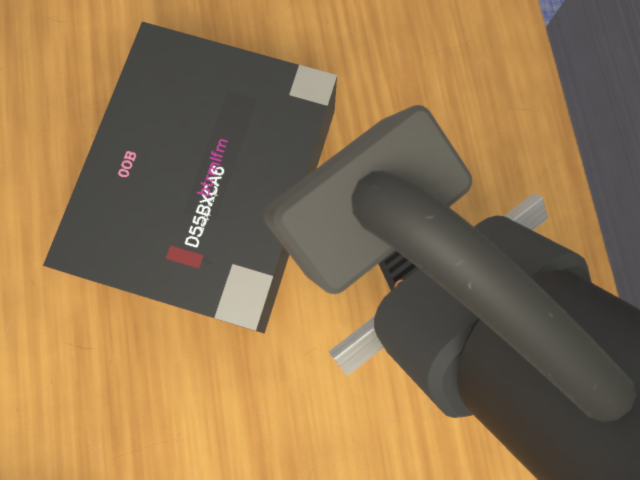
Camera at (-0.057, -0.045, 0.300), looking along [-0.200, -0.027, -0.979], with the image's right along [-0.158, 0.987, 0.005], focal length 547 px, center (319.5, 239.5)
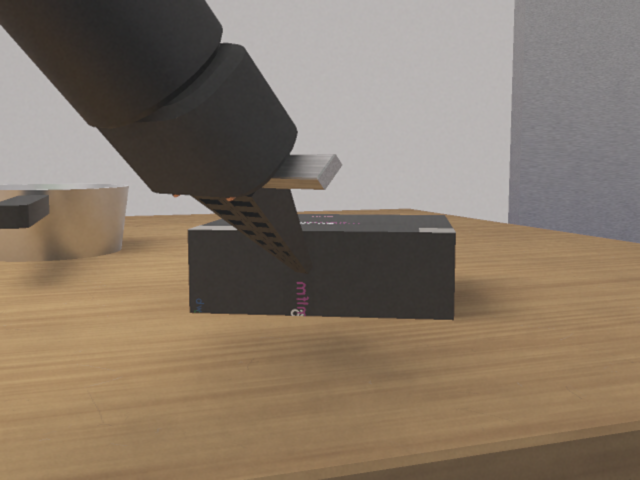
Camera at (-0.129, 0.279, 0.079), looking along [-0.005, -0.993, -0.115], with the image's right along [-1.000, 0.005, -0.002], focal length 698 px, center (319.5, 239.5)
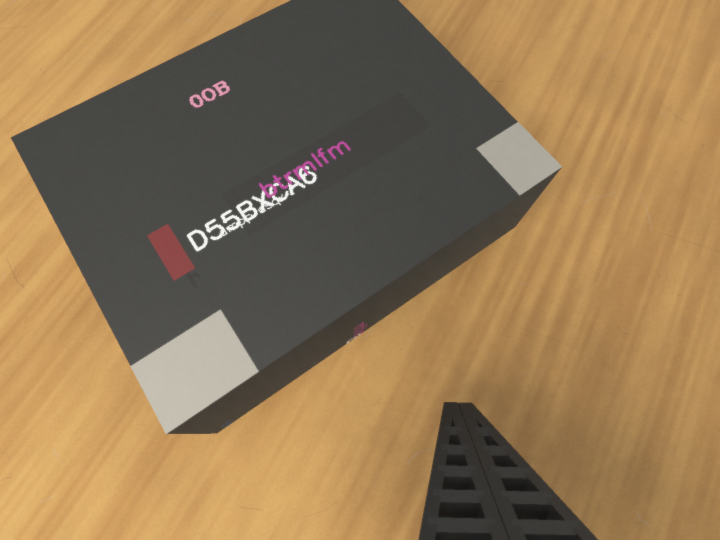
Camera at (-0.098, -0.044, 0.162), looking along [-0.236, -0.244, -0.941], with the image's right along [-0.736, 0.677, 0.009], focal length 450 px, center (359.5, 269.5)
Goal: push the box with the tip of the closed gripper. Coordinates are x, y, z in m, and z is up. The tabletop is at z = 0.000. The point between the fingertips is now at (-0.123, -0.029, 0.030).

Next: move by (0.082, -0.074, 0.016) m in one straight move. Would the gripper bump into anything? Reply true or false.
true

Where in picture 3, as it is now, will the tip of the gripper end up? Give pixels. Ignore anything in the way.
(23, 409)

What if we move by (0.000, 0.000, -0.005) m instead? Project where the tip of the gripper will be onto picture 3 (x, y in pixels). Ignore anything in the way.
(453, 409)
